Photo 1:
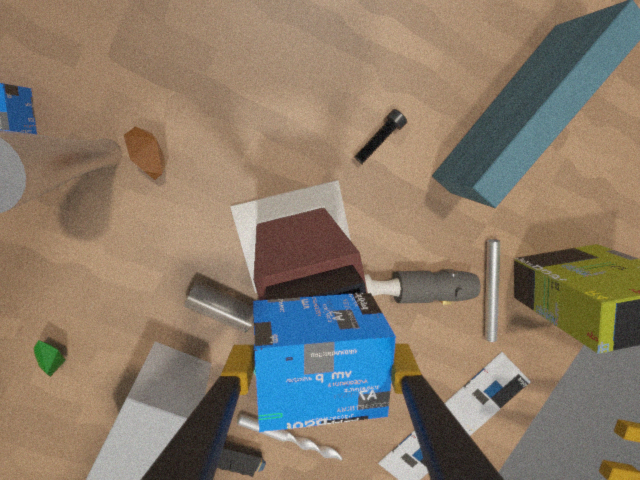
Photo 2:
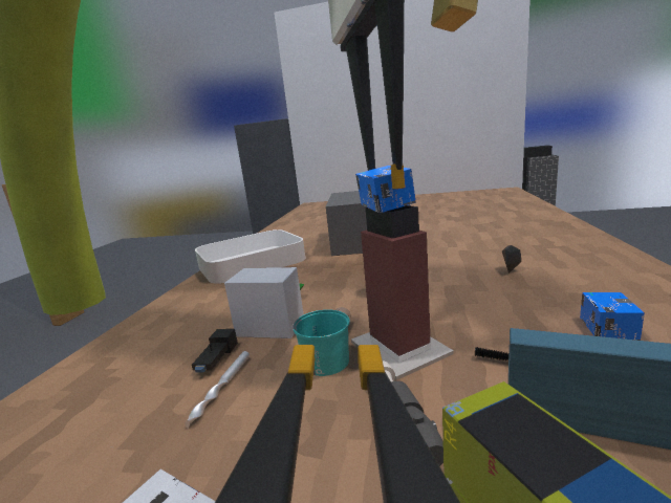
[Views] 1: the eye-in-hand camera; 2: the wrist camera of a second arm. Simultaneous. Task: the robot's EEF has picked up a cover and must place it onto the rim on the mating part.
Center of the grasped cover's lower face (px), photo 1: (313, 333)
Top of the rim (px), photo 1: (323, 326)
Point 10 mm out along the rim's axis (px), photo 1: (327, 340)
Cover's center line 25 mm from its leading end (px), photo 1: (325, 382)
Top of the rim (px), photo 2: (390, 207)
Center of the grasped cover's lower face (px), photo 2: (387, 203)
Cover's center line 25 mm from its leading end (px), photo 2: (382, 173)
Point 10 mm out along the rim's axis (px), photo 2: (390, 194)
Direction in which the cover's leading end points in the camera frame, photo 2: [0.21, 0.92, 0.34]
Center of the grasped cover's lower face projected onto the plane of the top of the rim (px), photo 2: (387, 206)
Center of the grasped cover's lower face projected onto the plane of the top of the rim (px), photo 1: (312, 330)

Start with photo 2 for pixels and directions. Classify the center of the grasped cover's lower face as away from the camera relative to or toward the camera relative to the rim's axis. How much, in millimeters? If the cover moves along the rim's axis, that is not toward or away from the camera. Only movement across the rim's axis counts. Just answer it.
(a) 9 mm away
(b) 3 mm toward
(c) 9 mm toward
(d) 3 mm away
d

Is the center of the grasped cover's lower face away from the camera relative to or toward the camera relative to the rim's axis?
Away

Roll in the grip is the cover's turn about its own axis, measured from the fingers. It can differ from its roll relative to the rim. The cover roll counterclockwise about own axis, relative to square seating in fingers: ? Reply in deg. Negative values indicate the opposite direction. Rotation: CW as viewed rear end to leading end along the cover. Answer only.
-1

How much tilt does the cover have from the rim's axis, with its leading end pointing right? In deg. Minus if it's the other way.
5

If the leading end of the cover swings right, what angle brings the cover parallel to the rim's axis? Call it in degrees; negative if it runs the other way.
-5

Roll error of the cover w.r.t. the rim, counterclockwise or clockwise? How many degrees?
Clockwise, 12°

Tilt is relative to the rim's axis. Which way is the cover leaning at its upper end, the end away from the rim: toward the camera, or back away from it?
Toward the camera
